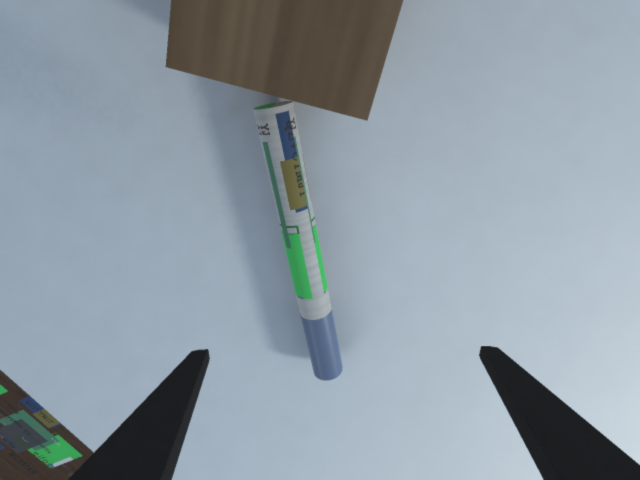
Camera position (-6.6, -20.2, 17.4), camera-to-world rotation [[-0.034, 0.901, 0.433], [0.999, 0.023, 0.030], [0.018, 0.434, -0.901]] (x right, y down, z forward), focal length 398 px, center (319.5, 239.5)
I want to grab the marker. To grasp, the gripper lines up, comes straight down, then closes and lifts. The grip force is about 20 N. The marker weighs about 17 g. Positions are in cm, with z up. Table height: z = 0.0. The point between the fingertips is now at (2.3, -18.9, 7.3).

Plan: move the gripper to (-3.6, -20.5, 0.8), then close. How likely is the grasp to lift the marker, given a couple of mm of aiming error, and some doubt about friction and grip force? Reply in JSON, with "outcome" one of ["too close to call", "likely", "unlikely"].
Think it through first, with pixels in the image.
Open fingertips: (196, 128) and (412, 127)
Their height above the table: 0.8 cm
Way in: clear.
The fingers overlap it by 0.8 cm from their tips.
Width at the pads: 1.5 cm
Once gripped, the pads press on it head-on.
Weight: about 17 g
Center of mass: (305, 259), 6.1 cm horizontally from the middle of where it's gripped
The pads can hold that.
Answer: {"outcome": "likely"}

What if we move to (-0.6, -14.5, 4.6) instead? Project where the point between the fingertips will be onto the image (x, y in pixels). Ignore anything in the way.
(469, 238)

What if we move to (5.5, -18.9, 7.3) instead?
(339, 421)

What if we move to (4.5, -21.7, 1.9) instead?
(274, 308)

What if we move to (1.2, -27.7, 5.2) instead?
(96, 284)

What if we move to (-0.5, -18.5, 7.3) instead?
(365, 277)

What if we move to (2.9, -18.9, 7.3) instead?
(344, 365)

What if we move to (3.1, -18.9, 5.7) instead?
(342, 338)

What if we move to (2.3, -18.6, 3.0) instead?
(346, 282)
